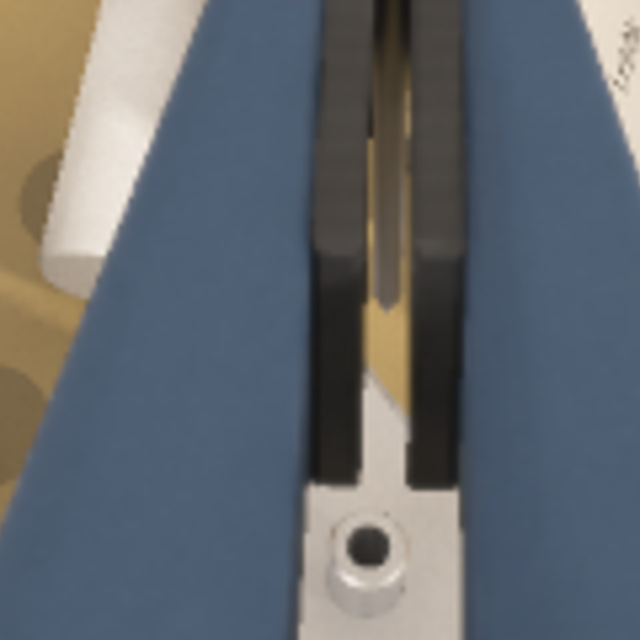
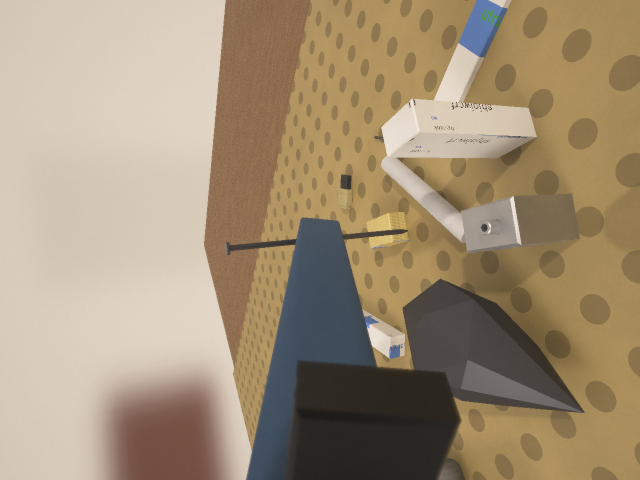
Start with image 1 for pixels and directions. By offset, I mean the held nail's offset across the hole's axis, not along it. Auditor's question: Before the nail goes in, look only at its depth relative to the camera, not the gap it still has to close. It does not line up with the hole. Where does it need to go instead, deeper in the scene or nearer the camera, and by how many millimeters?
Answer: Nearer the camera, 2.9 mm
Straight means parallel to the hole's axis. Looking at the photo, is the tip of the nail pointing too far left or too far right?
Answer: It's pointing too far right.
